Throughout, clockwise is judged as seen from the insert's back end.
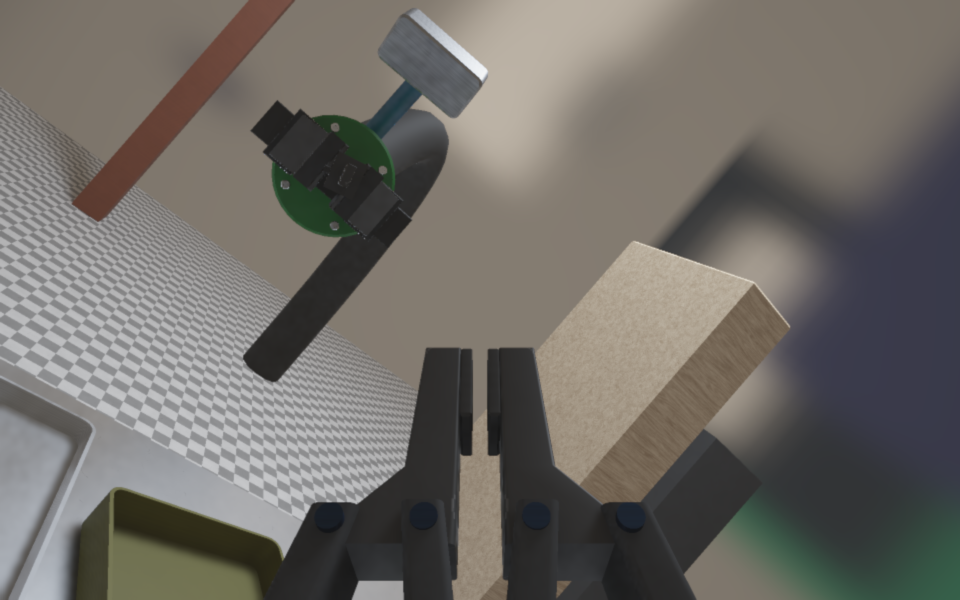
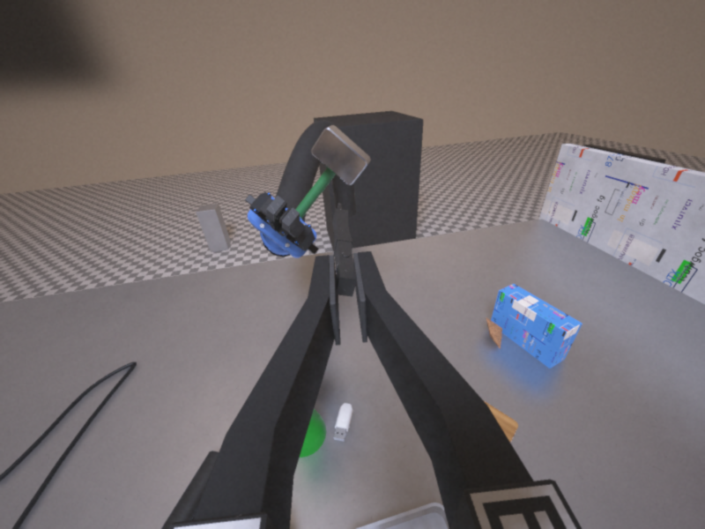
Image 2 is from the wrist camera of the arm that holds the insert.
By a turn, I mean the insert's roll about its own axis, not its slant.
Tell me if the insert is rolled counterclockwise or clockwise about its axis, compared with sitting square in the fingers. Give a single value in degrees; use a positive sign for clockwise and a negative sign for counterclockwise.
+15.6
